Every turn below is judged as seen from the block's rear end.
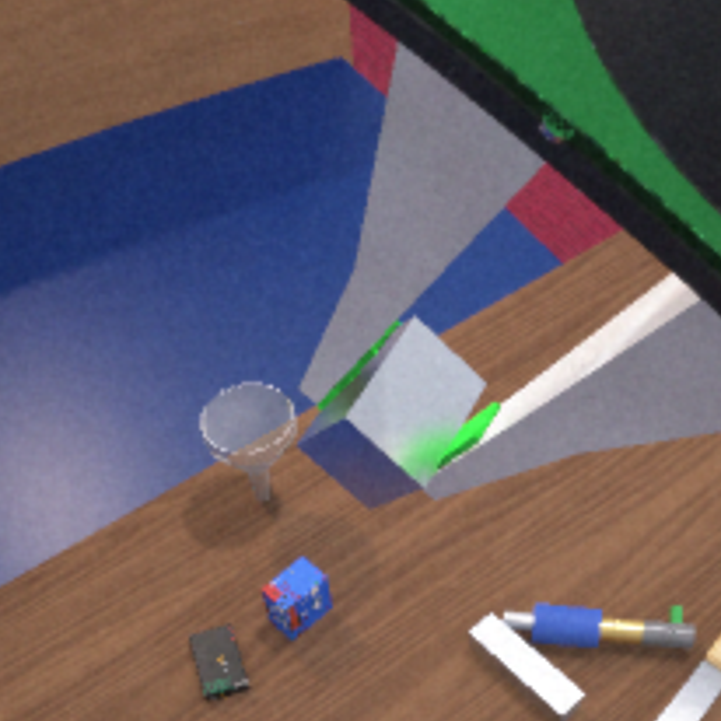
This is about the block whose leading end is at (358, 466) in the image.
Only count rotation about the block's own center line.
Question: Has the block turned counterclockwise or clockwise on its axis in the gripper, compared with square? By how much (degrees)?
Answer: Counterclockwise, 8.5°
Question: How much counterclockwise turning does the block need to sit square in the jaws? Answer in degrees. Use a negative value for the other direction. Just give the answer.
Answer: -8.5
